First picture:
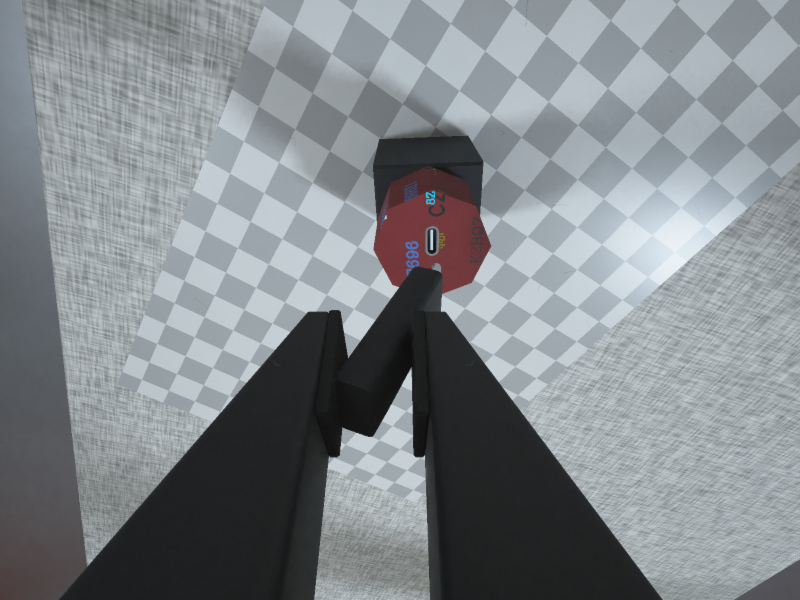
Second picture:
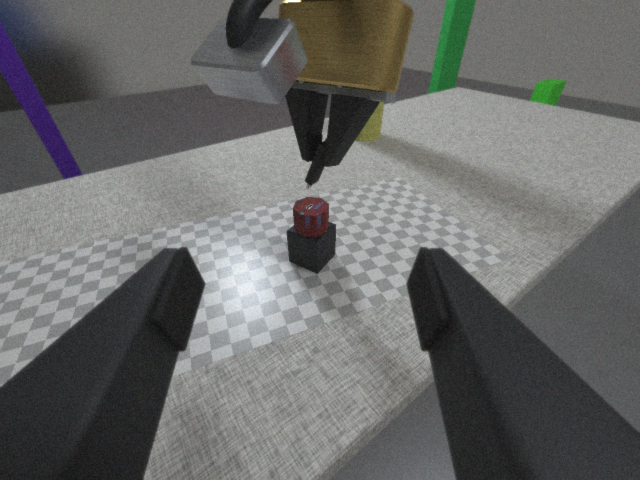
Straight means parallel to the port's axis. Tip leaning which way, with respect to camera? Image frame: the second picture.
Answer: Away from the camera.

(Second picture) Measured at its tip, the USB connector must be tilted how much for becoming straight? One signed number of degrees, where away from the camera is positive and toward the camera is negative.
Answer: -10°

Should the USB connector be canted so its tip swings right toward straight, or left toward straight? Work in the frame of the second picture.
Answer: Right

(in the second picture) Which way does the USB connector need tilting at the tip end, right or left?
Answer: Right
